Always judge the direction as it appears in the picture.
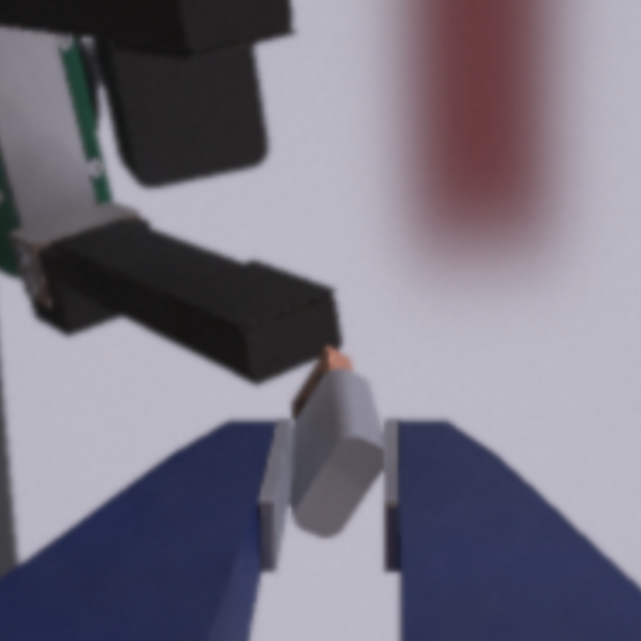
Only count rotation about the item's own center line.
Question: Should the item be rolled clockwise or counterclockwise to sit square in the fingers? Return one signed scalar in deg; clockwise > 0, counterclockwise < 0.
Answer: -31.7
